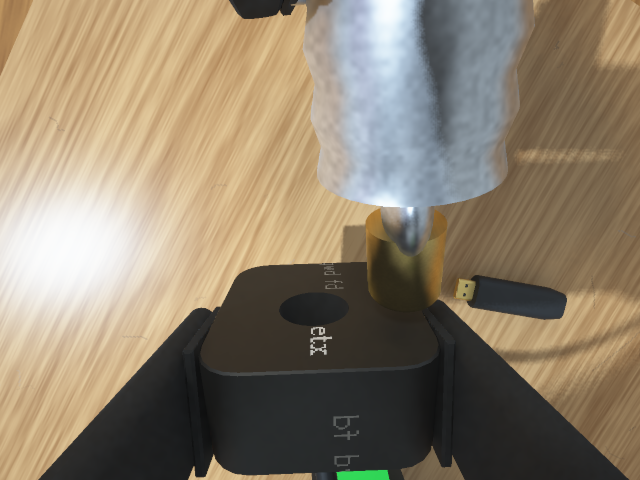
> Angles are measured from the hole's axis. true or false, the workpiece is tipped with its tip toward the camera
false
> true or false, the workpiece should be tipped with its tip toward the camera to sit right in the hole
true
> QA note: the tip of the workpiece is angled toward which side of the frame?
Right
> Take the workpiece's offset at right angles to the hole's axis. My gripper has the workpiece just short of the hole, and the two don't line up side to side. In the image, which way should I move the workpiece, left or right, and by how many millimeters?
Left, 17.6 mm
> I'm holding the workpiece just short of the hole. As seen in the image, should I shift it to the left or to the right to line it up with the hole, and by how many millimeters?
To the left, 17.6 mm
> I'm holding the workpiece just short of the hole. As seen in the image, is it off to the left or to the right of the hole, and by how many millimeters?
To the right, 17.6 mm
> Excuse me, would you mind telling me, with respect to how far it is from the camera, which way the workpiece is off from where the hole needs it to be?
Too near the camera
